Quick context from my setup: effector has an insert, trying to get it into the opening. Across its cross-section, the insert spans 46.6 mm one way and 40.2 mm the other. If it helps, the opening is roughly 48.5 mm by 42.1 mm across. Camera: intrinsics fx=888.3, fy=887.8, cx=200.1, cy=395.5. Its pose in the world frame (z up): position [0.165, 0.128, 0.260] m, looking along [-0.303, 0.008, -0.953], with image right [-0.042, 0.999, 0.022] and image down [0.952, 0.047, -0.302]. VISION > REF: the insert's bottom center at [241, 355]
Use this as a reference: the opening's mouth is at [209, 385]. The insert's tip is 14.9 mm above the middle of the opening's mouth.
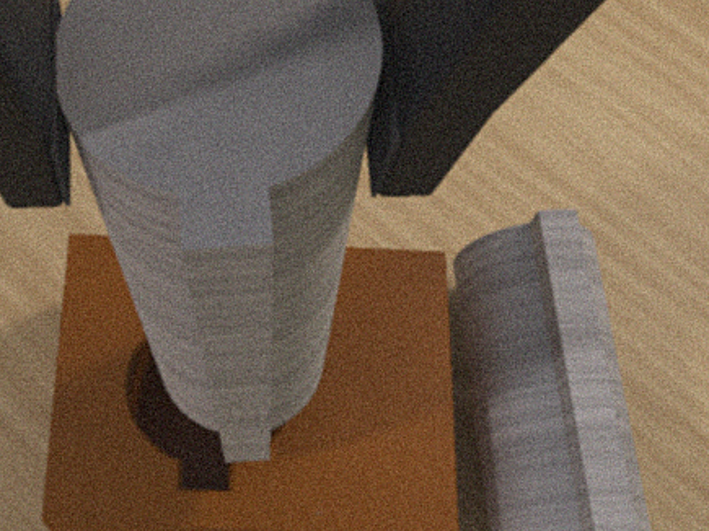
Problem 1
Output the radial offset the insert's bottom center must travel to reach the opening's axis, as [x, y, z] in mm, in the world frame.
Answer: [3.2, -7.2, 0.0]
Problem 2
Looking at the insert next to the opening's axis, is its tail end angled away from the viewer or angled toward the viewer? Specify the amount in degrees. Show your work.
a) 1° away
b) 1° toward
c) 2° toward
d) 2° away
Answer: If it were straight, the insert would be seen about 21° from end-on
It's seen about 19° from end-on
Its tail end leans 21 - 19 = 2° toward the viewer, so its bottom points away from the viewer
Final answer: c
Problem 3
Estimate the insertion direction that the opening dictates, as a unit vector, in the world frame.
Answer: [0.00, 0.00, -1.00]
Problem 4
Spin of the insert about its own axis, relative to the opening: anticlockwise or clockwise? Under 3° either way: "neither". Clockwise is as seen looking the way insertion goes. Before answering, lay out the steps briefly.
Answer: Across its bottom, its midline runs from [160, 360] to [322, 349]
Matched to the opening, that would run from [160, 354] to [323, 356]
So it's rolled about 5° anticlockwise
Final answer: Anticlockwise
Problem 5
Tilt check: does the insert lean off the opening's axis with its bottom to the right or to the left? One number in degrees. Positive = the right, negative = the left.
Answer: 5
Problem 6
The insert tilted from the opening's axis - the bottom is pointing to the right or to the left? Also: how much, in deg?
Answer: Right, 5°
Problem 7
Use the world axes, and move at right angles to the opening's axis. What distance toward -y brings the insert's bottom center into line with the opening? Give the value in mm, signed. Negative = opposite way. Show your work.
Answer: Move to the right ≈ -6.8 mm, along [0.10, 0.99, 0.00]
Move away from the viewer ≈ -4.0 mm, along [-0.99, 0.10, 0.00]
y: -6.8 × 0.99 + -4.0 × 0.1 = -7.1 mm
Final answer: 7.1
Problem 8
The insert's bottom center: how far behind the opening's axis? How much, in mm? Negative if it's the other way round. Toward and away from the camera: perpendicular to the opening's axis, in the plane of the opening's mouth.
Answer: 4.0
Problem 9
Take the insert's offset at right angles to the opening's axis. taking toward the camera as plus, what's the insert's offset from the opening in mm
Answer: -4.0 mm
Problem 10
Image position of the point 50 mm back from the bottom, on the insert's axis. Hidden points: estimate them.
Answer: [234, 270]
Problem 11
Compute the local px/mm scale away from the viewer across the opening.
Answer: 3.6
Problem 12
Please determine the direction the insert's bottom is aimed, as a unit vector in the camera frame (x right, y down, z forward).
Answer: [0.07, 0.28, 0.96]
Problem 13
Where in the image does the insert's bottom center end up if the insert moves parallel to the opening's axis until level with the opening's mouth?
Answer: [237, 375]
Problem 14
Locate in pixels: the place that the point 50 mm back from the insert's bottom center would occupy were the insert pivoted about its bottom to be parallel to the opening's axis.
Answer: [258, 265]
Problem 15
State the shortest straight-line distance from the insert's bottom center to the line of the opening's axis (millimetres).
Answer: 7.9 mm
